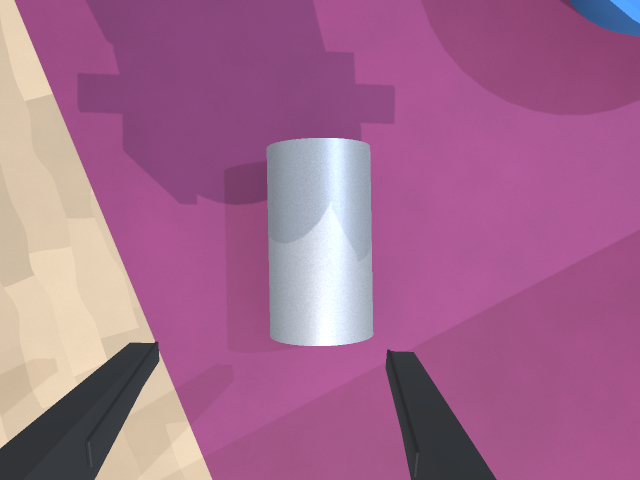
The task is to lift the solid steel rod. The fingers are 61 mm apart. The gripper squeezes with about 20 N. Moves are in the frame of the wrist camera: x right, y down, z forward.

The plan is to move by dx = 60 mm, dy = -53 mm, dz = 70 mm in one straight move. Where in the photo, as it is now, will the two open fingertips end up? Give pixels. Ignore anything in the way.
(360, 183) and (505, 189)

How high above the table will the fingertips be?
11 mm

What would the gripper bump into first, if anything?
The solid steel rod
